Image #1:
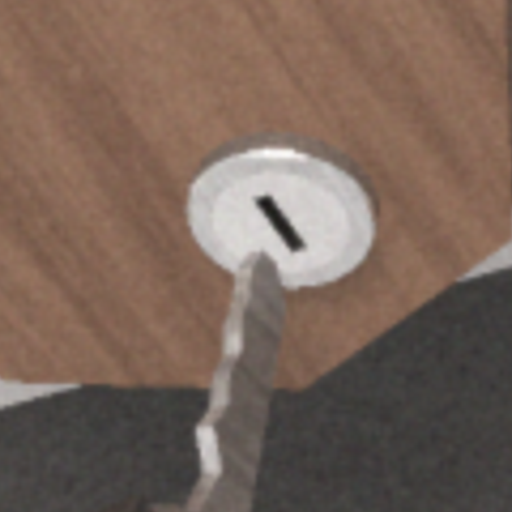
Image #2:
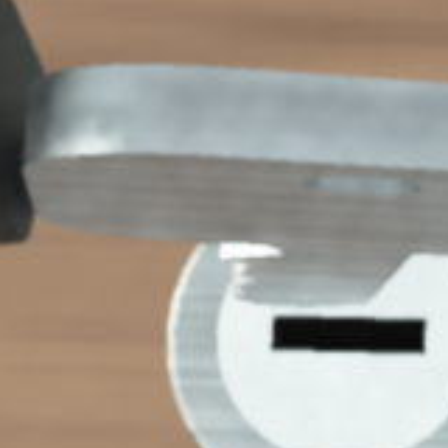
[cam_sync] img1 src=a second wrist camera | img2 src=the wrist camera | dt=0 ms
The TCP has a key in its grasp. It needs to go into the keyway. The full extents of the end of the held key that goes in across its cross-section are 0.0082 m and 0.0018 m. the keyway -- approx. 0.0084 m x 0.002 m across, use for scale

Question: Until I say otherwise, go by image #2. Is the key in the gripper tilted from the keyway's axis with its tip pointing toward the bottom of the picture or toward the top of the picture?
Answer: up

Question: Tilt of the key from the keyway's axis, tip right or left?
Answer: left

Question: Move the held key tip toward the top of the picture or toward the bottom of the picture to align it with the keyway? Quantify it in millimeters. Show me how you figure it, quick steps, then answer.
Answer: Tip at (283, 288), keyway at (349, 334)
Gap along the axis ≈ 7.6 mm
Pushed straight in, it lands at (293, 320)
Its miss has a component of 12.8 px toward the top of the picture
Scale that way ≈ 17.96 px/mm
Offset = 12.8 / 17.96 = 0.7 mm
Answer: down, 0.7 mm
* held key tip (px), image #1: (262, 258)
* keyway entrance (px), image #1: (280, 223)
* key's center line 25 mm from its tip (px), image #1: (215, 503)
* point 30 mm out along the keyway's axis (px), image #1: (240, 474)
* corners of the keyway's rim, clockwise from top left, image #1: (252, 198), (269, 193), (308, 247), (291, 252)
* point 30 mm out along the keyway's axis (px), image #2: (318, 187)
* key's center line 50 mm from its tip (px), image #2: (375, 124)
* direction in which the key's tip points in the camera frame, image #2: [-0.23, 0.19, 0.95]
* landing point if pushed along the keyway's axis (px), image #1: (272, 201)
